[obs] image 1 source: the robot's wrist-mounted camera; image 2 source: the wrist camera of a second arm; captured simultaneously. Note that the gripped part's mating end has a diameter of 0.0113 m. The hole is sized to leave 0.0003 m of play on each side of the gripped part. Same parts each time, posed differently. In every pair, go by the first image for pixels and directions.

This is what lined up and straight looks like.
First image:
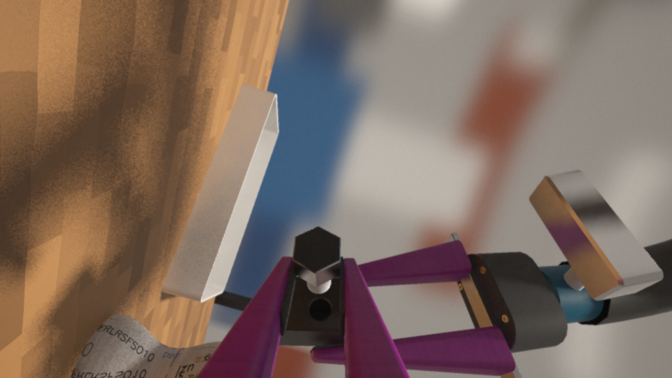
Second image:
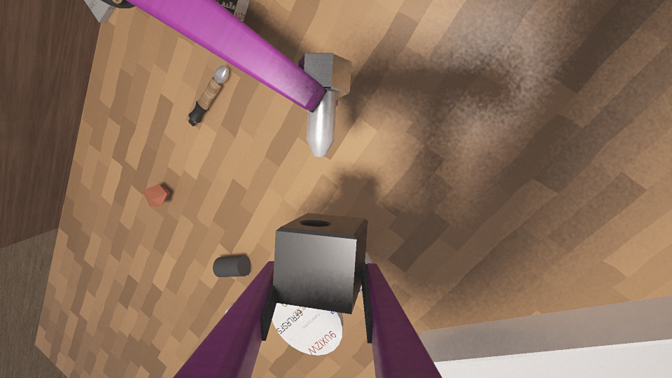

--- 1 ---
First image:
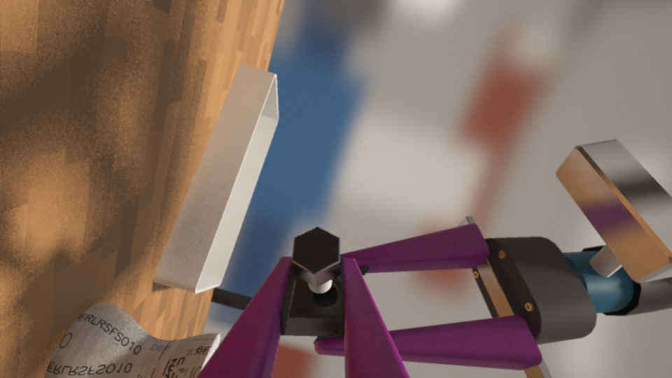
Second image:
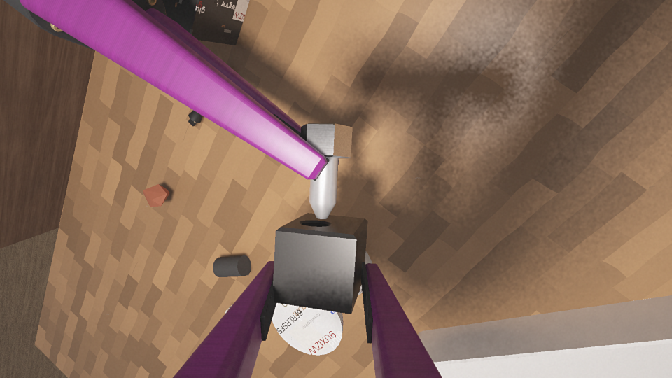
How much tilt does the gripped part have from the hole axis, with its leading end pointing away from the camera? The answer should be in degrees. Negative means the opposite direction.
0.8
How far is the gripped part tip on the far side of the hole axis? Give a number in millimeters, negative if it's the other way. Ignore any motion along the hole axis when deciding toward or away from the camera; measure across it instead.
2.3
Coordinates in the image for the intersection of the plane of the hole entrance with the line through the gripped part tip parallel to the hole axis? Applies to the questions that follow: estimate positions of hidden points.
(320, 289)
